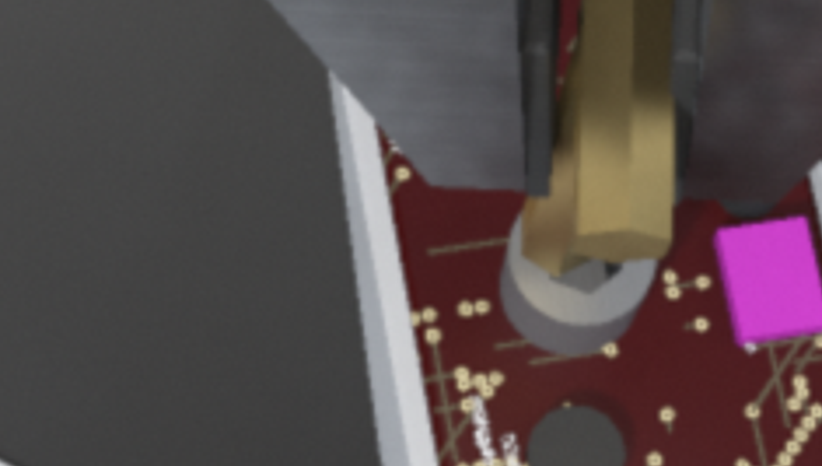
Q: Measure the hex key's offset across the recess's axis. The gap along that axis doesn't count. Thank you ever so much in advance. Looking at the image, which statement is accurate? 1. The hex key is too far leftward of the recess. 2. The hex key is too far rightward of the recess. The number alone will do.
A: 1
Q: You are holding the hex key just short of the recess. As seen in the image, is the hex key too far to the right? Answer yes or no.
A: No
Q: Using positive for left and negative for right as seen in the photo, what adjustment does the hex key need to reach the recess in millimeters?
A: -2.2 mm
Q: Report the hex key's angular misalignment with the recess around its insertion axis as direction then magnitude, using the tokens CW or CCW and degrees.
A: CW 12
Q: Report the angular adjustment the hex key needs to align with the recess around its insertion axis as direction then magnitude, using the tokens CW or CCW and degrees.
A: CCW 12
